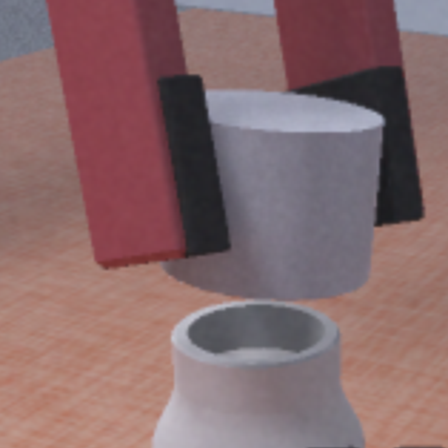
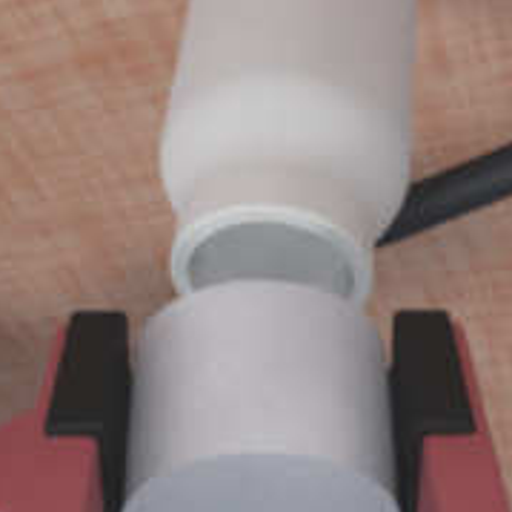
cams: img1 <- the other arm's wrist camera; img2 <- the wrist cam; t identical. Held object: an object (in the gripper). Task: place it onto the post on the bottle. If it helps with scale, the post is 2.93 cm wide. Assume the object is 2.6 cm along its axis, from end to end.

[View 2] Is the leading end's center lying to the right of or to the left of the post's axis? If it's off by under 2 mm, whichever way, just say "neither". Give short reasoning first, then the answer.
Leading end at (260, 360), post at (270, 278)
Gap along the axis ≈ 12.3 mm
Pushed straight on, it lands at (268, 292)
Its miss has a component of 0.1 px to the left
Scale that way ≈ 6.92 px/mm
Offset = 0.1 / 6.92 = 0.0 mm
Final answer: neither
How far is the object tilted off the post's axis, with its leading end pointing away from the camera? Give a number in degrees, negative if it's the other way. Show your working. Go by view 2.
Leading end at (260, 360)
20 mm back along its center line: (260, 485)
If it were straight, that would be at (245, 485)
The difference has a component of 0.8 px nearer to the camera
At about 4.05 px/mm, that's 0.8 / 4.05 = 0.2 mm
Its back end leans asin(0.2 / 20) = 1° that way, so its leading end points further from the camera
Final answer: 1
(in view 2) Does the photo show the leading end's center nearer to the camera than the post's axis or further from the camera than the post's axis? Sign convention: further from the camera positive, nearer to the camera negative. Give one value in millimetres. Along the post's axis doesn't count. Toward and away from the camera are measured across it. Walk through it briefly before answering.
View 2: leading end at (260, 360), post at (270, 278)
View 1: leading end at (265, 268), post at (256, 330)
Let g be the gap along the axis, d the offset away from view 2's camera, and s the offset to the right in view 2
s ≈ 0.0 mm
In view 2 it looks 11.5 mm out along the axis: 0.76 g + 0.64 d = 11.5
In view 1 it looks 10.3 mm out along the axis: 0.92 g - 0.32 d + 0.22 s = 10.3
Solving: g = 12.3 mm, d = 3.3 mm
Final answer: 3.3
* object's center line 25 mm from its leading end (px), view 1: (274, 117)
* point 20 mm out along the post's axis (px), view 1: (253, 219)
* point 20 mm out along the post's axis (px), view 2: (256, 393)
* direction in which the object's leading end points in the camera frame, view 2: [-0.01, -0.77, 0.64]
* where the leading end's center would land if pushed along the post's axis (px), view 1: (267, 336)
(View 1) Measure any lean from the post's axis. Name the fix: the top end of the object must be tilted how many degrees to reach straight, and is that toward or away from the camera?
4 degrees toward the camera
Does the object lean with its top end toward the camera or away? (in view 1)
away
